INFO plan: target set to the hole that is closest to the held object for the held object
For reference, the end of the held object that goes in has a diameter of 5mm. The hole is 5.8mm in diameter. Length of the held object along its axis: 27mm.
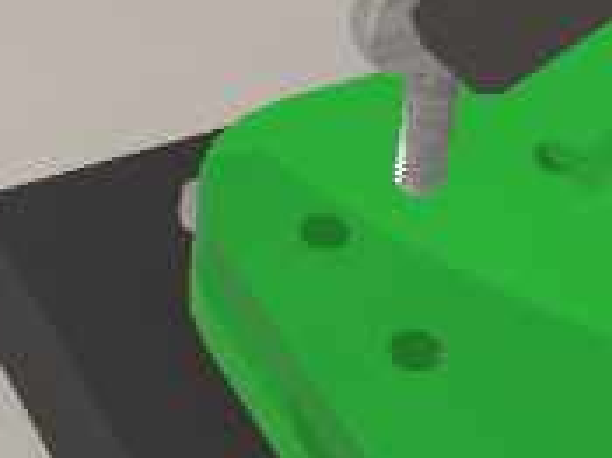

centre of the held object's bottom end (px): (418, 178)
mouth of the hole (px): (414, 350)
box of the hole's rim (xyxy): [387, 329, 442, 371]
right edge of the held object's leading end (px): (443, 182)
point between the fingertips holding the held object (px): (426, 18)
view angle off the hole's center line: 44°
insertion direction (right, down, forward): [-0.10, 0.82, 0.57]
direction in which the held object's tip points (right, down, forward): [-0.10, 0.81, 0.57]
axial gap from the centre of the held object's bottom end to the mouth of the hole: 24.0 mm
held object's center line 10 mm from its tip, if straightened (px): (431, 97)
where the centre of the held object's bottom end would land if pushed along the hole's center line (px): (388, 352)
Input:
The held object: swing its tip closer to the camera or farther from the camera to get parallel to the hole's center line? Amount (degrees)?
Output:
0°
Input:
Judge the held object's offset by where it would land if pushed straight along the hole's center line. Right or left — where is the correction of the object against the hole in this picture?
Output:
Right
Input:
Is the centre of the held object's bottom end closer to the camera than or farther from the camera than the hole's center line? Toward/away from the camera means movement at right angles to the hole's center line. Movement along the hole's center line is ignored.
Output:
closer
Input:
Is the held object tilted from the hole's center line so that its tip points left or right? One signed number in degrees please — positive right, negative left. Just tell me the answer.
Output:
0
